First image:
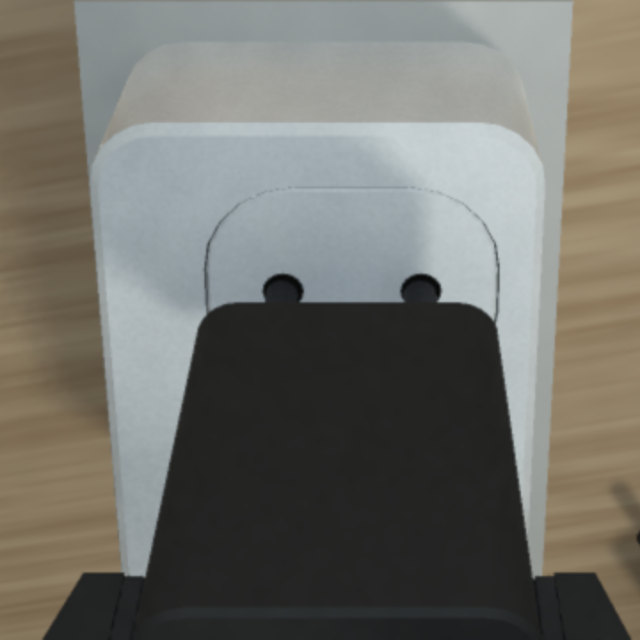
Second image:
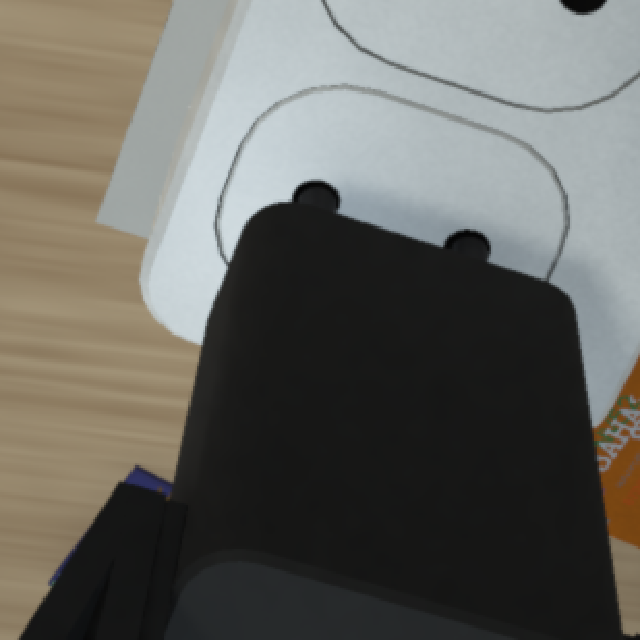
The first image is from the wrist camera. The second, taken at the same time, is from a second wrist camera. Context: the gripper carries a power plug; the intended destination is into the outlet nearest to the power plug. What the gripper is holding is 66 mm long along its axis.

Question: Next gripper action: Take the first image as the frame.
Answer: It's lined up and straight, so guide it straight in.

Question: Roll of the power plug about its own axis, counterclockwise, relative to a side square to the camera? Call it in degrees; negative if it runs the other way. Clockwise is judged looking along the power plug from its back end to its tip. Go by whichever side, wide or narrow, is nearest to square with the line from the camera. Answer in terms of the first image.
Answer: +2.0
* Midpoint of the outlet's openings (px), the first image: (352, 291)
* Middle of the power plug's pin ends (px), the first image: (350, 292)
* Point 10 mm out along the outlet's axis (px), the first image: (350, 335)
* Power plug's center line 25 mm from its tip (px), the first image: (346, 412)
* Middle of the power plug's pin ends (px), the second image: (393, 225)
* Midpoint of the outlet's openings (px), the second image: (391, 225)
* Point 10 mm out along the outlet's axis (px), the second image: (390, 276)
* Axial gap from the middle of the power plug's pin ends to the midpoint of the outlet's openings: 0 mm
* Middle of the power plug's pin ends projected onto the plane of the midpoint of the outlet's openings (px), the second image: (393, 224)
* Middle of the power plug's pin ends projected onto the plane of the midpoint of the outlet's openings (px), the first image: (350, 291)
